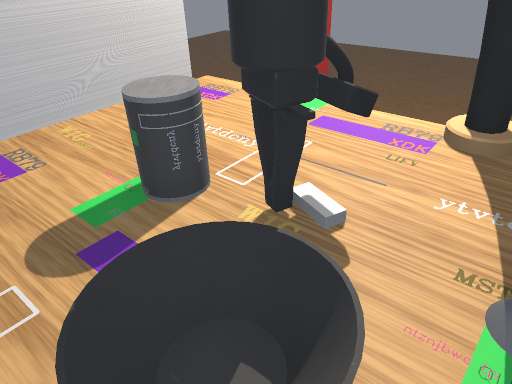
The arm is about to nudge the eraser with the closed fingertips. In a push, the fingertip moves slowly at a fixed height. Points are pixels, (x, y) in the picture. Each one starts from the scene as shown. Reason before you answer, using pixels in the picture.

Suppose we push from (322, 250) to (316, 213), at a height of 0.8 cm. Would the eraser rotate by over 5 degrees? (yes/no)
Center of mass: (316, 204)
Looking along the push, its line passes 0.2 cm left of the center of mass.
The fingertip meets that side 60° from head-on, so it slides along it, and the force ends up right of the center of mass.
That turns it counterclockwise.
Answer: yes

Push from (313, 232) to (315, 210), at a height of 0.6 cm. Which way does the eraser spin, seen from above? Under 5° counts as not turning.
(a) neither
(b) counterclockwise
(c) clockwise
Center of mass: (316, 204)
The line of the push goes through the center of mass.
The fingertip meets that side 51° from head-on, so it slides along it, and the force ends up right of the center of mass.
That turns it counterclockwise.
Answer: b
